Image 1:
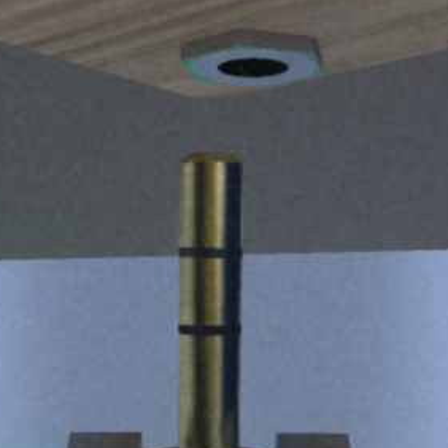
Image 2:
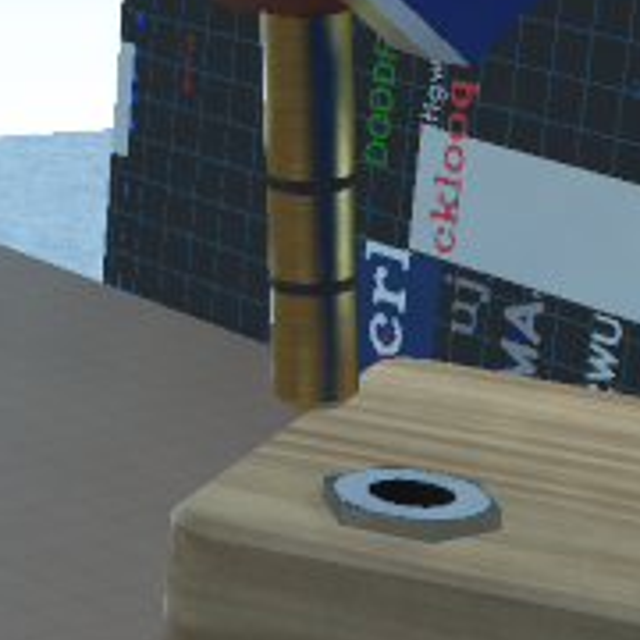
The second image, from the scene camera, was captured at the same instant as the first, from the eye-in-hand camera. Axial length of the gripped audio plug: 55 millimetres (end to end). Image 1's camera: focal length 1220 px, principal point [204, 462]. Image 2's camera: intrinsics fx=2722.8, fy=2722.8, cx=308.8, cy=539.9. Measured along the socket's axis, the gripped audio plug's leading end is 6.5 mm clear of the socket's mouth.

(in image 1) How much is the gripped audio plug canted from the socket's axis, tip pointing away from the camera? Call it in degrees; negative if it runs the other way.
-8

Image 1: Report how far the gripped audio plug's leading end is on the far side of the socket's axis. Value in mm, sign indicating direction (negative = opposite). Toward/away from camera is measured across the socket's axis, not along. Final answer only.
+6.7

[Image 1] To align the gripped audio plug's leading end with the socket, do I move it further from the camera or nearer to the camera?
Nearer

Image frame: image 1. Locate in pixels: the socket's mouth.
[253, 67]

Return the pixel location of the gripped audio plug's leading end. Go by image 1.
[211, 153]

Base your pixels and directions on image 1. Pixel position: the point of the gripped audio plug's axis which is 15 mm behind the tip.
[210, 308]

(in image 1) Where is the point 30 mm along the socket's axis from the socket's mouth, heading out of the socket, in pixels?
[250, 394]

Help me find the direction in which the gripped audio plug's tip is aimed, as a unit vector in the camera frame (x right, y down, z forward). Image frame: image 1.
[0.01, -0.98, -0.18]

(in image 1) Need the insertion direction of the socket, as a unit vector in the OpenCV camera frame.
[0.01, -1.00, -0.04]

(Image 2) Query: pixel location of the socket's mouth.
[412, 493]

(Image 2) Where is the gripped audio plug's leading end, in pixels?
[316, 401]

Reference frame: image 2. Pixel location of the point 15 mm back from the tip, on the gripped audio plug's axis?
[311, 203]

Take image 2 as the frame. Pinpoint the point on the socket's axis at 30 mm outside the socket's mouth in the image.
[456, 92]

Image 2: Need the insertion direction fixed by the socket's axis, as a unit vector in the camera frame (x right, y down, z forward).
[-0.09, 0.94, 0.32]

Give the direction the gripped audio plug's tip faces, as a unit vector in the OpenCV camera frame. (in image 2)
[0.03, 0.92, 0.38]

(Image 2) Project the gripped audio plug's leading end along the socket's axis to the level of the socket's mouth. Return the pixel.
[308, 484]

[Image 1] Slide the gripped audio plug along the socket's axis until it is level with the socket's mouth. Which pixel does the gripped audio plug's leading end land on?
[211, 86]
